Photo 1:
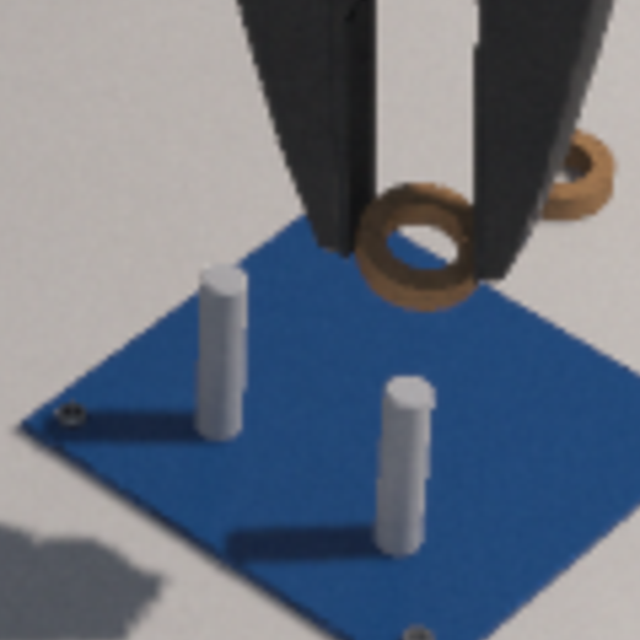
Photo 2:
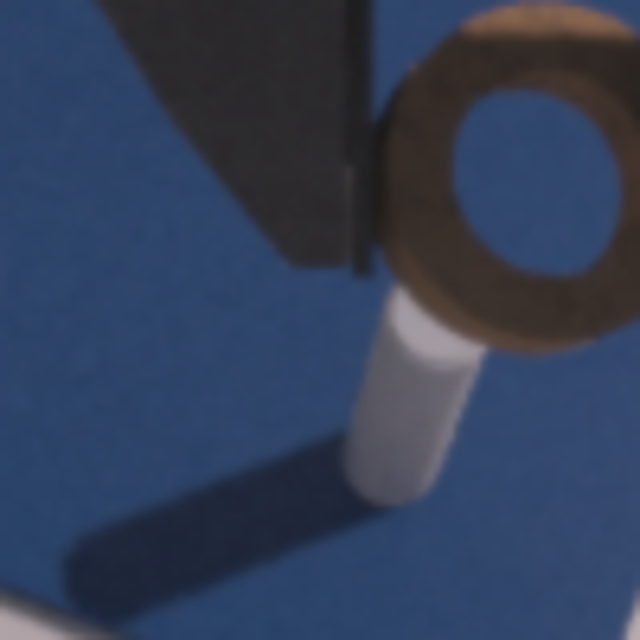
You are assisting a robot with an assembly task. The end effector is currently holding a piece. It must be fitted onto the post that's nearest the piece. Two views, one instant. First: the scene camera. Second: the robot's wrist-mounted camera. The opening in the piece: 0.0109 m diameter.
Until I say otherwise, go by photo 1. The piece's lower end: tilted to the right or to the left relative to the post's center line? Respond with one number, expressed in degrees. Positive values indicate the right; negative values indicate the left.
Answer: -5
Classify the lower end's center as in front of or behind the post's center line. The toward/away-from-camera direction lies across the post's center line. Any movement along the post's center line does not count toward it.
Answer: In front
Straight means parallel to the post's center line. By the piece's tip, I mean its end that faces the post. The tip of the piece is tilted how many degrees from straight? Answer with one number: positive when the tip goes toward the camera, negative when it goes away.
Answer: -14°
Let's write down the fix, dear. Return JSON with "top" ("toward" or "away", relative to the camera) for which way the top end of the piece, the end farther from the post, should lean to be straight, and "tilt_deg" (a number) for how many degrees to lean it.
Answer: {"top": "away", "tilt_deg": 14}
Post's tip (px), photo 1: [408, 389]
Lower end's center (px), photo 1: [420, 257]
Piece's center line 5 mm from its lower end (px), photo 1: [424, 237]
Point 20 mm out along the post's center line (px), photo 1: [416, 283]
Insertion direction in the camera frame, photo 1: [-0.02, 0.83, 0.56]
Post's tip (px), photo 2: [439, 315]
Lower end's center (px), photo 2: [524, 190]
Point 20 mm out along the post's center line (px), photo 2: [482, 190]
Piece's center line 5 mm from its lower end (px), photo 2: [551, 172]
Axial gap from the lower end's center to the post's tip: 2.76 cm
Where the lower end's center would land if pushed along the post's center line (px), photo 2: [458, 363]
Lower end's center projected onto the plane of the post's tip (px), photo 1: [409, 406]
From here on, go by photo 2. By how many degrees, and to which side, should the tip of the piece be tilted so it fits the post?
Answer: 12° to the right
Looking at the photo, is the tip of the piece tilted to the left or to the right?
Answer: To the left.
